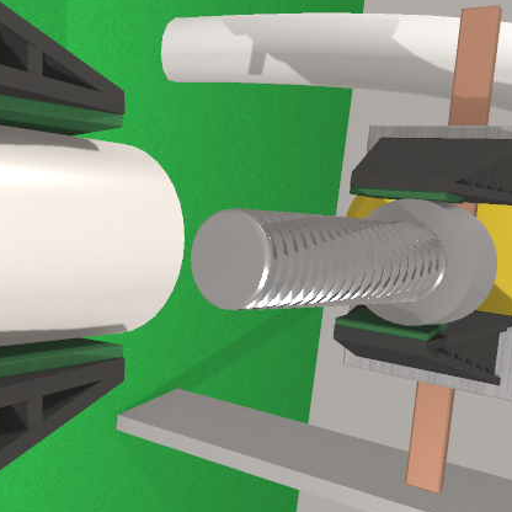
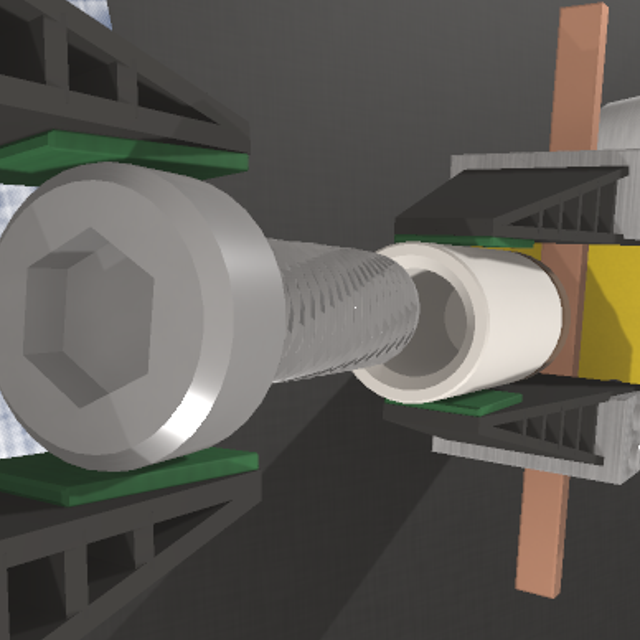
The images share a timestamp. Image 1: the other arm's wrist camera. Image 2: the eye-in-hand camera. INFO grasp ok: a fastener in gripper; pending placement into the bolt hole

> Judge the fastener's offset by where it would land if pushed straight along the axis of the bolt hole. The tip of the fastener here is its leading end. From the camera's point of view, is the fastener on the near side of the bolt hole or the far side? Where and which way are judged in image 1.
The near side.
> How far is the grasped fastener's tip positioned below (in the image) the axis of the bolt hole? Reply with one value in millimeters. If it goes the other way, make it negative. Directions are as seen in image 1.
2.9
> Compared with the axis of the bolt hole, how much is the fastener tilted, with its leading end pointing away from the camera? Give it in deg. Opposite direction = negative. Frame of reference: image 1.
6
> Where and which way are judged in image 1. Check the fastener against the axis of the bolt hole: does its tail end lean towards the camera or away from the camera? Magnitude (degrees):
towards, 6°
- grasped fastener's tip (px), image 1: [225, 259]
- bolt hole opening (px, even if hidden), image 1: [111, 238]
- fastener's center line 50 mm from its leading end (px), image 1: [401, 261]
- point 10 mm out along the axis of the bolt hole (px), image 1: [159, 239]
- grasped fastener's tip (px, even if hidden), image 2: [364, 308]
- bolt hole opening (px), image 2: [407, 322]
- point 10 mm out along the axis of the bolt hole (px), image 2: [379, 324]
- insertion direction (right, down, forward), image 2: [0.63, -0.04, 0.77]
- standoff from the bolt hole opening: 21.6 mm
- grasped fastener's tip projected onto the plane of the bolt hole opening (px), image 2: [428, 306]
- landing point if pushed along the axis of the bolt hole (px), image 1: [128, 260]
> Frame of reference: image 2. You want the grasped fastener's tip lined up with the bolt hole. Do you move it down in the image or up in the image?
down
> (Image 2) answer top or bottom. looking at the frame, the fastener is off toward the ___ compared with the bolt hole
top
